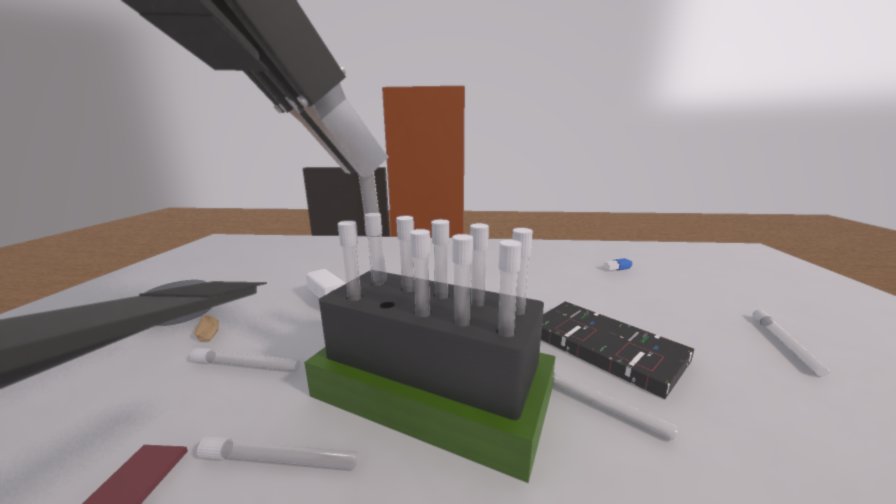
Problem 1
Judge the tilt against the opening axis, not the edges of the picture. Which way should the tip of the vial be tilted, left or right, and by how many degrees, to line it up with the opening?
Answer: Left, 3 degrees

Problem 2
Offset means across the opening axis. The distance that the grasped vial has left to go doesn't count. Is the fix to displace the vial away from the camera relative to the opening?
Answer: No

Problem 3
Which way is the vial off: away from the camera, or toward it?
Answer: away

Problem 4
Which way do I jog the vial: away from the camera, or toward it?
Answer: toward

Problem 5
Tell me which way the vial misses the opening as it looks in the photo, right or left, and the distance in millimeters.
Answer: Left, 2.9 millimeters

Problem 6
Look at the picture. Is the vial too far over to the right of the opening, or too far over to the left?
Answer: left

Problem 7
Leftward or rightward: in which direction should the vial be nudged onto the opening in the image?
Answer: Rightward

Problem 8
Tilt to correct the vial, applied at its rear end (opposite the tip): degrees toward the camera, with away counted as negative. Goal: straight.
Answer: -3°
